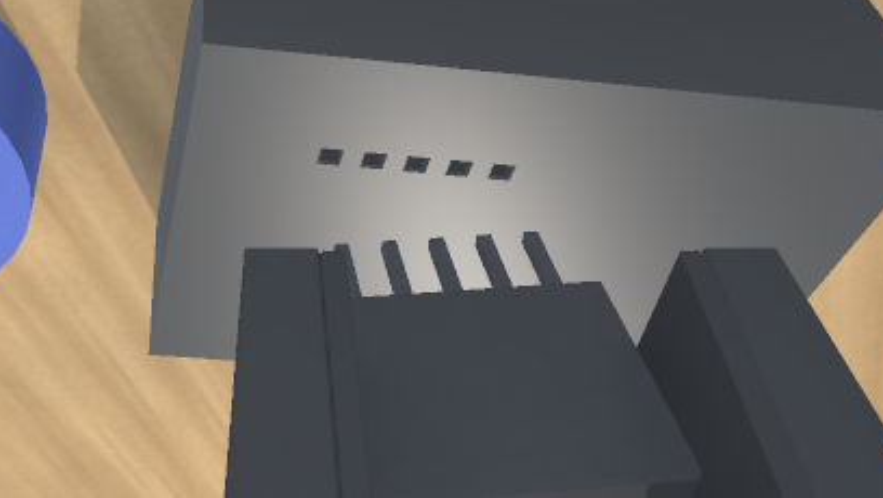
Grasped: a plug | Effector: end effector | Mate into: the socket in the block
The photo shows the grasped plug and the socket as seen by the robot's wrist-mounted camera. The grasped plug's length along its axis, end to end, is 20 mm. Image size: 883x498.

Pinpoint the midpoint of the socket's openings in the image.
[416, 164]
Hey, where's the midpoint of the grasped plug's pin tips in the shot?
[435, 243]
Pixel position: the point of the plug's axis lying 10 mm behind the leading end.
[477, 358]
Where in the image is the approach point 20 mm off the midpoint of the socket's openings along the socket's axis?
[465, 415]
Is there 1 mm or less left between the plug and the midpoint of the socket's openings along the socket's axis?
No
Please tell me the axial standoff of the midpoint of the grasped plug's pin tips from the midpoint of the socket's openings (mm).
7.8 mm
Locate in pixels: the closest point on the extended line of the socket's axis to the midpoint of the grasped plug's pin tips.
[433, 249]
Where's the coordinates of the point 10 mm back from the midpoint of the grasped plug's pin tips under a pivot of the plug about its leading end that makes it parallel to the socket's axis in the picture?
[462, 375]
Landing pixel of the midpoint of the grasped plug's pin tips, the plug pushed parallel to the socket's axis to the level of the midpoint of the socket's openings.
[418, 157]
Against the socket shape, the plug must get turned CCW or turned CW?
CW
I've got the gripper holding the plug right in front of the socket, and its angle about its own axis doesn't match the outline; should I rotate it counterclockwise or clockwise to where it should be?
Rotate it 8° clockwise.
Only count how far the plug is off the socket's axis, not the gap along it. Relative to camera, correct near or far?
Far
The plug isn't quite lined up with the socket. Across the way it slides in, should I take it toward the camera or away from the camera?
away
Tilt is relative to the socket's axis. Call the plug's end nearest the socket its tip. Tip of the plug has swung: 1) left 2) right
1
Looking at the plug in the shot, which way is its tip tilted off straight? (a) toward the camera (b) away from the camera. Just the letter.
b
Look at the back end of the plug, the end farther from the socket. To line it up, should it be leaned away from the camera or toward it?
Away
